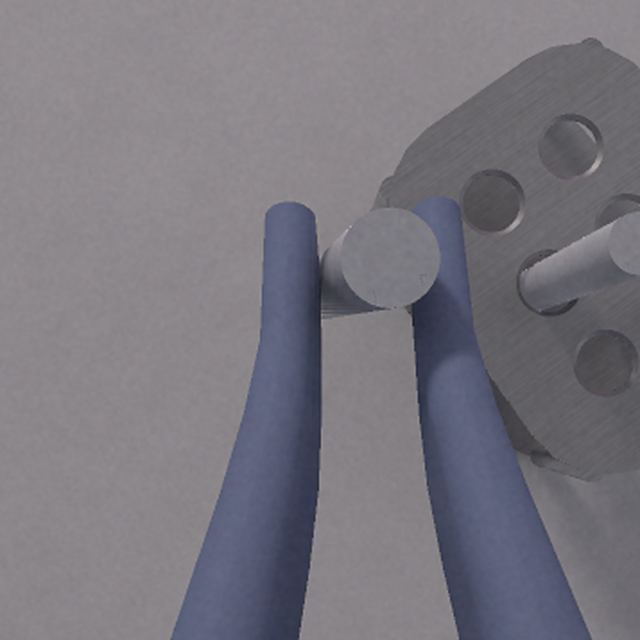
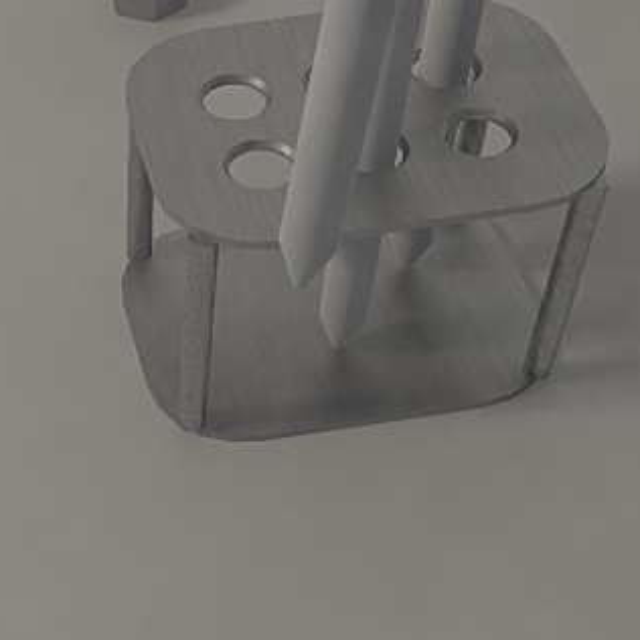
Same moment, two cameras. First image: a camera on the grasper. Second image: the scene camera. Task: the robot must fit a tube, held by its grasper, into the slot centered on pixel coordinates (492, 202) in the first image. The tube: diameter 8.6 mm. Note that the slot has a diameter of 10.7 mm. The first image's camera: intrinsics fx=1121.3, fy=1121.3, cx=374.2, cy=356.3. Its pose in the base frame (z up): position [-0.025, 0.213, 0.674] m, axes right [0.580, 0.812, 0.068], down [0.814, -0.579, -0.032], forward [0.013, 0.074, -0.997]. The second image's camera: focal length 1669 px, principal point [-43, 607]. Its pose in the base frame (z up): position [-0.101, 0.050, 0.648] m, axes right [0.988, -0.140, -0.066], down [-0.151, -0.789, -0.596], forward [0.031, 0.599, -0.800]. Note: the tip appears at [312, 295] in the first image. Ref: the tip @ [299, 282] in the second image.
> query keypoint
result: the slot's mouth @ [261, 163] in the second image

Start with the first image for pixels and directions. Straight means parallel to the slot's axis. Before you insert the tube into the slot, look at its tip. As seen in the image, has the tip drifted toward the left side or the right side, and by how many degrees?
The left side, 3 degrees

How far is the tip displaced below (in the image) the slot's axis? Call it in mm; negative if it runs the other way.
18

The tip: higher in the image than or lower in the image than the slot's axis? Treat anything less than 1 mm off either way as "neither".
lower

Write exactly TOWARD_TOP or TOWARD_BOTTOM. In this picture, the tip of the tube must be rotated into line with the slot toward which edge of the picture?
TOWARD_BOTTOM

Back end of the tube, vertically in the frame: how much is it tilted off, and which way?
3°, down
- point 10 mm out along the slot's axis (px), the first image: [502, 193]
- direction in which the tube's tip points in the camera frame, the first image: [-0.12, -0.02, 0.99]
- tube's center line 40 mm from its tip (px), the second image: [353, 38]
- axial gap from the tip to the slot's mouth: 9 mm
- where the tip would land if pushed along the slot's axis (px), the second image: [294, 326]
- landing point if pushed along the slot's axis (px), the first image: [311, 299]
